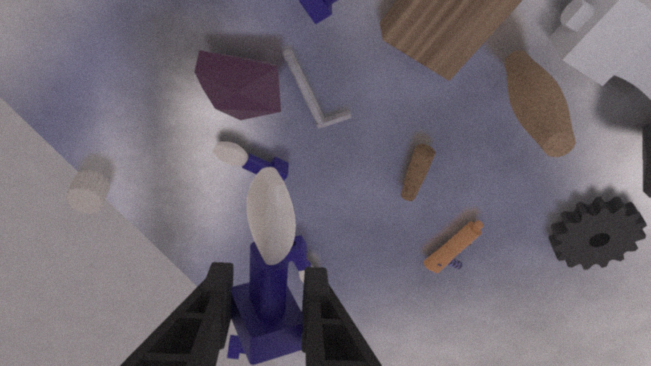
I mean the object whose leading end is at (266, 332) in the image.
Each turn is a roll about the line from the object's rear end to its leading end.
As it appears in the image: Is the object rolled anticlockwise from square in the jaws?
Yes
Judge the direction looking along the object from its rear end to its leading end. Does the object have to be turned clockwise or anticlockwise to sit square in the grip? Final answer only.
Clockwise
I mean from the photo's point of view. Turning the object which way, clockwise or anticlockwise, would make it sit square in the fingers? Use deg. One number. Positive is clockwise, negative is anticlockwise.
+23.7
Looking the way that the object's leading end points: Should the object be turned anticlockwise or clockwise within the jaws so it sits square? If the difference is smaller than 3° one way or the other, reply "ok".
Clockwise
